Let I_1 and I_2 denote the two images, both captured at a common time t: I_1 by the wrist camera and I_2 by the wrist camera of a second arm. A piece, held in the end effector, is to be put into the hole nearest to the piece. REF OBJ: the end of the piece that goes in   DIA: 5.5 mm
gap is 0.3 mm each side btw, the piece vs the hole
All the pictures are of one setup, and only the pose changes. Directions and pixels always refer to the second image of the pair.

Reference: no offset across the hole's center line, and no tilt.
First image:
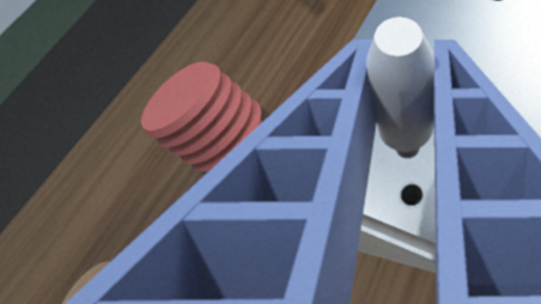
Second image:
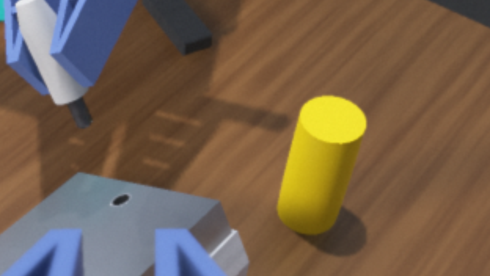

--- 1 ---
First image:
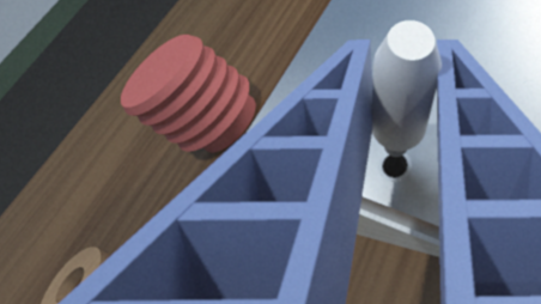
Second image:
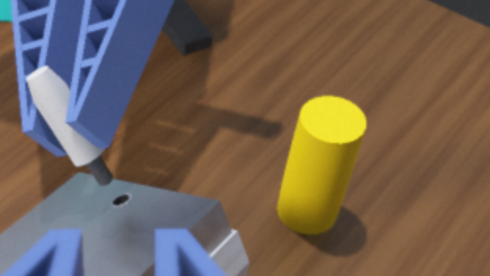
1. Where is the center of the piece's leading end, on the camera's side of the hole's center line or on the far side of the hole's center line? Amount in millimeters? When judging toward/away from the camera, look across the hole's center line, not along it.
0 mm

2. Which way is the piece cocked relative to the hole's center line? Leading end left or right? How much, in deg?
right, 7°

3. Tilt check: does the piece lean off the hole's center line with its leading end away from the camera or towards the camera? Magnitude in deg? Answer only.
towards, 6°
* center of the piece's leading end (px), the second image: [107, 182]
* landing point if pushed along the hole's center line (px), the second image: [116, 202]
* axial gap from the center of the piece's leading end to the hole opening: 8 mm

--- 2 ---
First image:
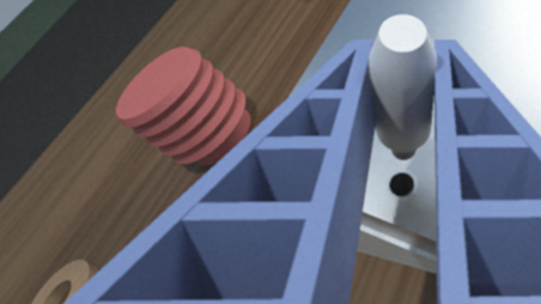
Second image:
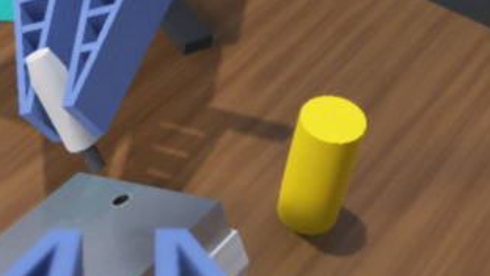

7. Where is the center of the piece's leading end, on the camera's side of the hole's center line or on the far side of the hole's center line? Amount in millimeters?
camera's side, 1 mm

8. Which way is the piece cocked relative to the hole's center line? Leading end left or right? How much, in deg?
right, 3°
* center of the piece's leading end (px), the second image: [98, 169]
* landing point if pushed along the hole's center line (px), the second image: [115, 204]
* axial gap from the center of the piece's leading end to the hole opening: 14 mm

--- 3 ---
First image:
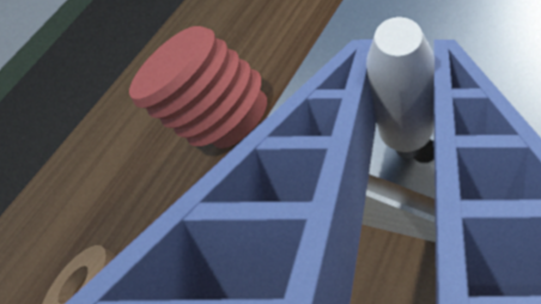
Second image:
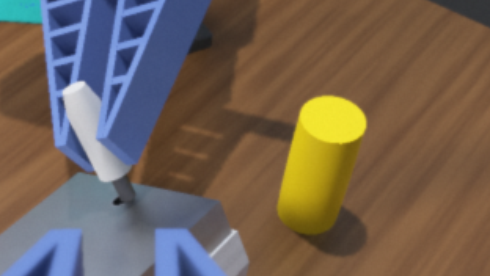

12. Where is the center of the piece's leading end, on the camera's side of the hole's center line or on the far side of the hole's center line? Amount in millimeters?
camera's side, 3 mm

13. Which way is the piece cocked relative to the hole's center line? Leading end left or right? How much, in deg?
right, 2°

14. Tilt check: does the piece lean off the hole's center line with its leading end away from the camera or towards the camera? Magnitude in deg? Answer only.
towards, 1°
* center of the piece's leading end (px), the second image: [129, 198]
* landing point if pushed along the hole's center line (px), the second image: [130, 199]
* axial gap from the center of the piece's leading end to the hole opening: 0 mm

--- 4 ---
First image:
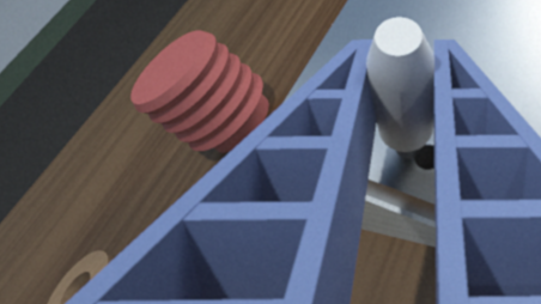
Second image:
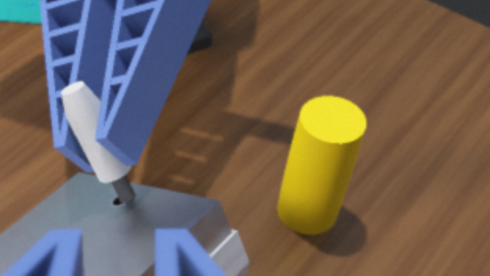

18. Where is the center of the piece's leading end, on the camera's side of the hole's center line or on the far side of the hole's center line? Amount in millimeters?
camera's side, 4 mm

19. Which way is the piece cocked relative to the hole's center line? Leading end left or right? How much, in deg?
right, 2°

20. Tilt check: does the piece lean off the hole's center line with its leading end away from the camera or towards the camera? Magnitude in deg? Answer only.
towards, 1°
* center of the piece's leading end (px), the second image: [129, 199]
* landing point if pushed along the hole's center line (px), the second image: [130, 201]
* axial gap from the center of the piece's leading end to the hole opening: 1 mm

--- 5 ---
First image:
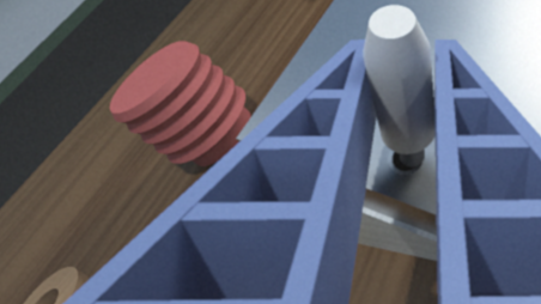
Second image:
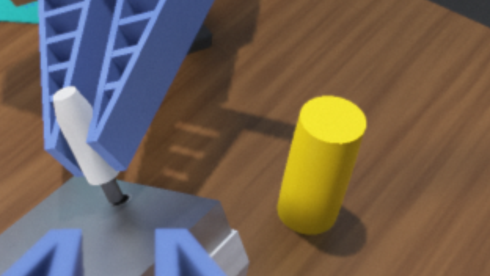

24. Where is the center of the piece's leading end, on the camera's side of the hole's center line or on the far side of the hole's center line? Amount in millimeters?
far side, 1 mm

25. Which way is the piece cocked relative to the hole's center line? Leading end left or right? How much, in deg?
right, 1°

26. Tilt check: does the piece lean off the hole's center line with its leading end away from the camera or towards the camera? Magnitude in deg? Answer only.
away, 4°
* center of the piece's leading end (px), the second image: [116, 199]
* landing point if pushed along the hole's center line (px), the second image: [116, 200]
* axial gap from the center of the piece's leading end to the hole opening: 0 mm
